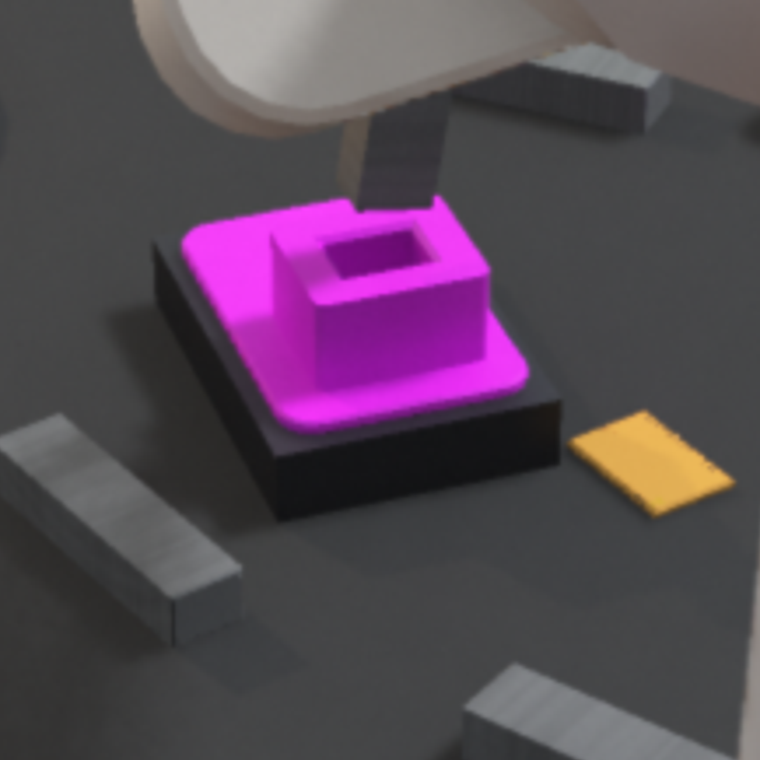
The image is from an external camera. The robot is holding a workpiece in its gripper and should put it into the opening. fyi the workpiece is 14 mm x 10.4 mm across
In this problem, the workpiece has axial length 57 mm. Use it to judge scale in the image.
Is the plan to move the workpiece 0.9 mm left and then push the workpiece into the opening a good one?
Not yet. Tilt the workpiece's tail end 9° left and 3° to the near side, pivoting on its lower end. Then make that move, and slide it straight in.

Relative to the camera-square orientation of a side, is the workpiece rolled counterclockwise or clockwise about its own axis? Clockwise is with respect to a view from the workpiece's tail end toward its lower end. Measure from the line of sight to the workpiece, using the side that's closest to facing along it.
counterclockwise
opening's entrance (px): [378, 249]
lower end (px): [383, 197]
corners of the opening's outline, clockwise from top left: [322, 239], [411, 222], [435, 259], [345, 276]
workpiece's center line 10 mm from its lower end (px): [392, 144]
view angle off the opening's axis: 59°
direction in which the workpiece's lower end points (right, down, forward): [-0.13, 0.76, 0.64]
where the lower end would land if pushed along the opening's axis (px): [383, 248]
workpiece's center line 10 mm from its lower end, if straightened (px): [383, 145]
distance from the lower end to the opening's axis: 1.0 mm
